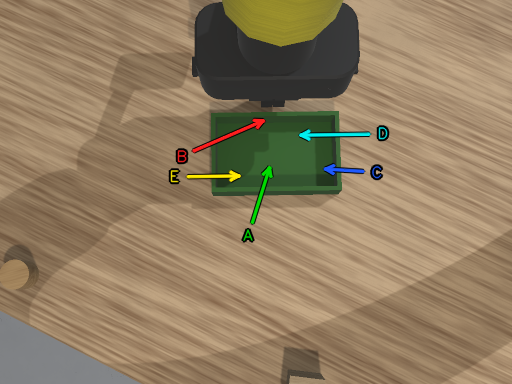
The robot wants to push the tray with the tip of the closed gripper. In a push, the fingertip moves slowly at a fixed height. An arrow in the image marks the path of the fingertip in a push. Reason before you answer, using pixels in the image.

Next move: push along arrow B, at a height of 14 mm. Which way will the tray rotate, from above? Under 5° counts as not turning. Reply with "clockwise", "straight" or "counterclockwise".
Center of mass: (275, 155)
Path: (193, 150) to (263, 120)
Looking along the push, its line passes 34 mm left of the center of mass.
Pushing on the left turns it clockwise.
Answer: clockwise
